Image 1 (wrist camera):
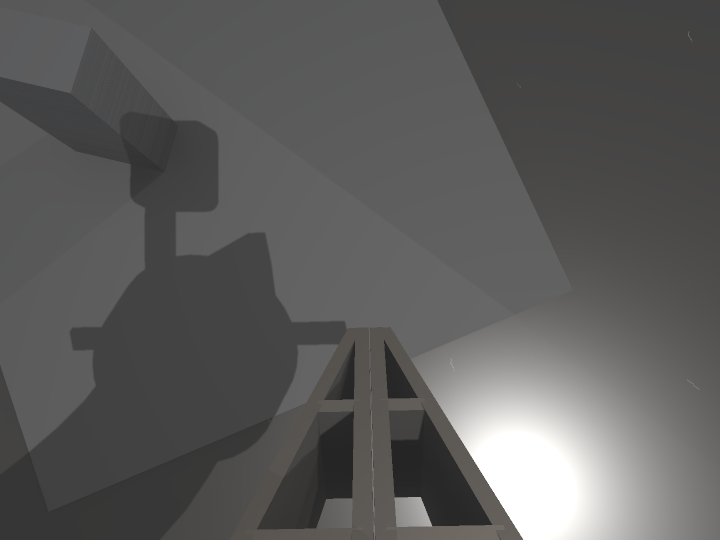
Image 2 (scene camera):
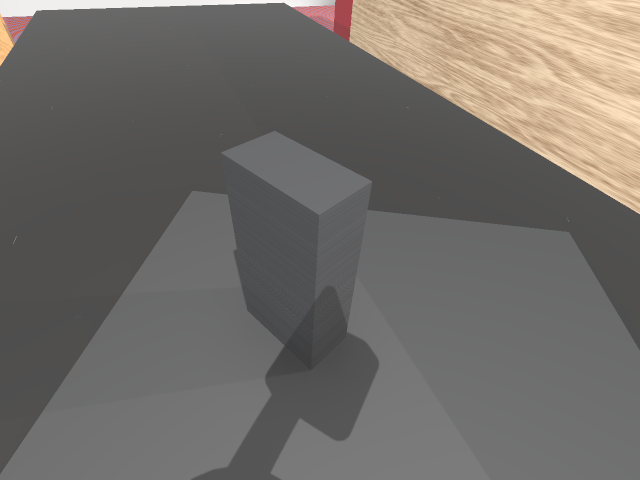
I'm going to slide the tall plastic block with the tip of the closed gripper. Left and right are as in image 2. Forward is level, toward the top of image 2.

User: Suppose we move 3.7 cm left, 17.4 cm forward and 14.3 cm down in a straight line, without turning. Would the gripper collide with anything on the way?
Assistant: Yes
